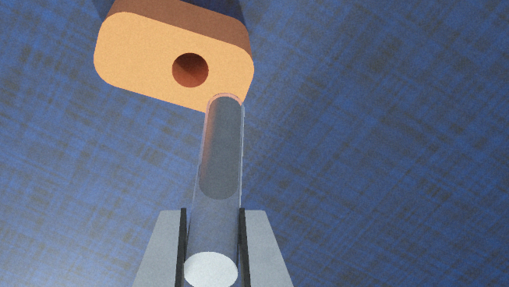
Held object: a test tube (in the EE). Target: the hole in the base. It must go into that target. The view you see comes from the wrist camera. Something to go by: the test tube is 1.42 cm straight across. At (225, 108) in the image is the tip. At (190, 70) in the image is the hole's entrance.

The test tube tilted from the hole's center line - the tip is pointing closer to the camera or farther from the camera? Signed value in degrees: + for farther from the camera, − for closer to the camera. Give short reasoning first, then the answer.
If it were straight, the test tube would be seen about 25° from end-on
It's seen about 30° from end-on
Its tail end leans 30 - 25 = 5° farther from the camera, so its tip points closer to the camera
Answer: -5
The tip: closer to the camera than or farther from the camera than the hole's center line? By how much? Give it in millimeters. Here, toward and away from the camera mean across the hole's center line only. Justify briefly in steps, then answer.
Tip at (225, 108), hole at (190, 70)
Gap along the axis ≈ 31.7 mm
Pushed straight in, it lands at (224, 76)
Its miss has a component of 4.7 px farther from the camera
Scale that way ≈ 2.25 px/mm
Offset = 4.7 / 2.25 = 2.1 mm
Answer: Farther, 2.1 mm
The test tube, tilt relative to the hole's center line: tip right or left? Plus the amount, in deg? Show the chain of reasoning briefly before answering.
Tip at (225, 108)
50 mm back along its center line: (217, 190)
If it were straight, that would be at (228, 179)
The difference has a component of 10.4 px left
At about 3.33 px/mm, that's 10.4 / 3.33 = 3.1 mm
Its tail end leans asin(3.1 / 50) = 4° that way, so its tip points right
Answer: Right, 4°
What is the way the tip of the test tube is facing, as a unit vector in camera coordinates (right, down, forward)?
[0.06, -0.59, 0.81]
